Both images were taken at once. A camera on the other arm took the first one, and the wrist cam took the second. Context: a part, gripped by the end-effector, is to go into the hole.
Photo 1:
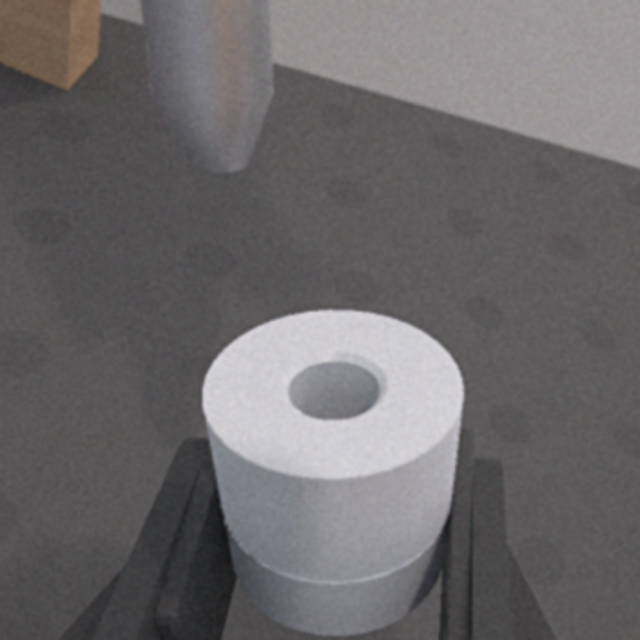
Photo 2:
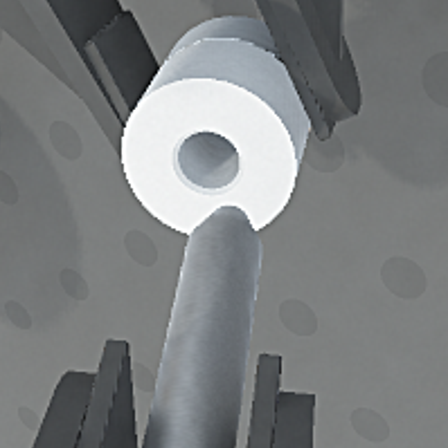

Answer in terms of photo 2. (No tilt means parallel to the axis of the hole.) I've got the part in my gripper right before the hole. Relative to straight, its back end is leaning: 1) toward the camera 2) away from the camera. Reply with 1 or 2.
2

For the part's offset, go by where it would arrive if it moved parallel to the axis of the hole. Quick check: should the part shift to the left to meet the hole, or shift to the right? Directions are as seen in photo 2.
It should shift to the left.

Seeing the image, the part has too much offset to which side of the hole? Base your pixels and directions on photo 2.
The right

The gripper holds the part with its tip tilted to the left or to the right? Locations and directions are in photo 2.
The tip is tilted to the left.

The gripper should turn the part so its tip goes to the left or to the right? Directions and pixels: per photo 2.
So the tip goes to the right.

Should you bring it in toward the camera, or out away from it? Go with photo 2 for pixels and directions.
Out away from it

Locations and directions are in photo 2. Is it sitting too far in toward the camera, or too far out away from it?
Too far in toward the camera

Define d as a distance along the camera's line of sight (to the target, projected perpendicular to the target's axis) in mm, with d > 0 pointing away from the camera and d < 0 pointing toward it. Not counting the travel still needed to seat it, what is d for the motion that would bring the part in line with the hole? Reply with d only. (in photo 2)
6
